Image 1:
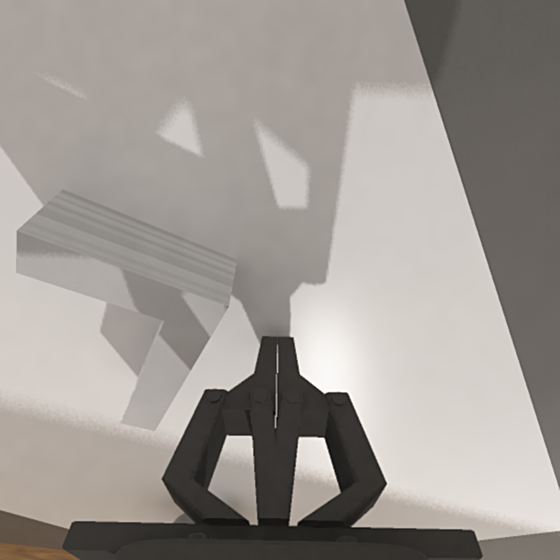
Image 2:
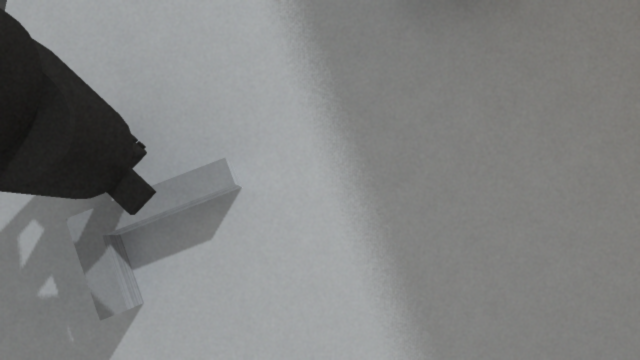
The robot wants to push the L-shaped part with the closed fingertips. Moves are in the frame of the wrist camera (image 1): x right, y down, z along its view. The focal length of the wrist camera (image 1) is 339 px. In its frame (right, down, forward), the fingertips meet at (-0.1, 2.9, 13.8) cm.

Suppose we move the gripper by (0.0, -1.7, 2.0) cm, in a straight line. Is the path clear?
No
